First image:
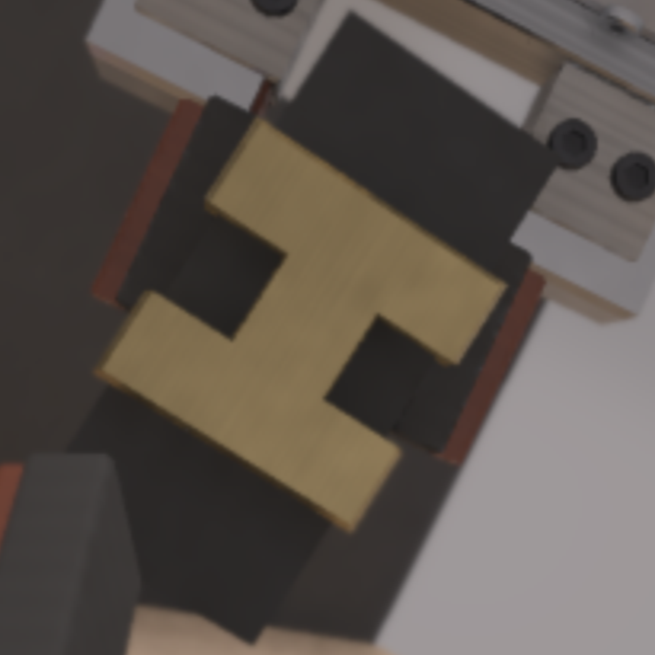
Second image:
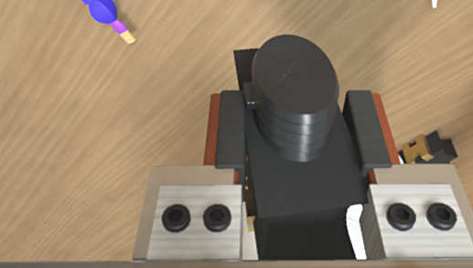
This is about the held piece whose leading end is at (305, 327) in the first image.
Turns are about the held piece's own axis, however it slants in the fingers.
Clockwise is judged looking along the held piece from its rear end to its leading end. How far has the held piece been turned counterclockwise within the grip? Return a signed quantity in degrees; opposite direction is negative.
8
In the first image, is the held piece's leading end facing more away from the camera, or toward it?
Toward
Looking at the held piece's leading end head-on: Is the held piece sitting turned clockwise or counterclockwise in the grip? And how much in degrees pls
Clockwise, 8°
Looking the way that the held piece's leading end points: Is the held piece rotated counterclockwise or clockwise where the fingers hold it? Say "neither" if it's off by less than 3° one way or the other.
Counterclockwise
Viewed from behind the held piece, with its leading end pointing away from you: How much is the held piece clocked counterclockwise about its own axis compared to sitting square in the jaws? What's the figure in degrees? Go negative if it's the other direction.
8
